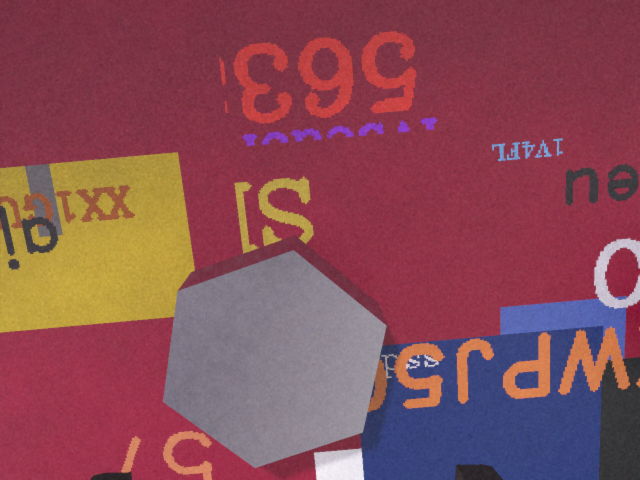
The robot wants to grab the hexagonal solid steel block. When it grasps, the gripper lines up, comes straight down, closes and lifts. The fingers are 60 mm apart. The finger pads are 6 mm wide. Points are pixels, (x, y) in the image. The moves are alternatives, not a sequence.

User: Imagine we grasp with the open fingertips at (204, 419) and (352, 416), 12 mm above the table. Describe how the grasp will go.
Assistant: A finger hits the hexagonal solid steel block on the way in.

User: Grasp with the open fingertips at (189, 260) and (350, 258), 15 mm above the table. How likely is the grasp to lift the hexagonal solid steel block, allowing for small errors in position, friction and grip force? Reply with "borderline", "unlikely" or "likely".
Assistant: unlikely
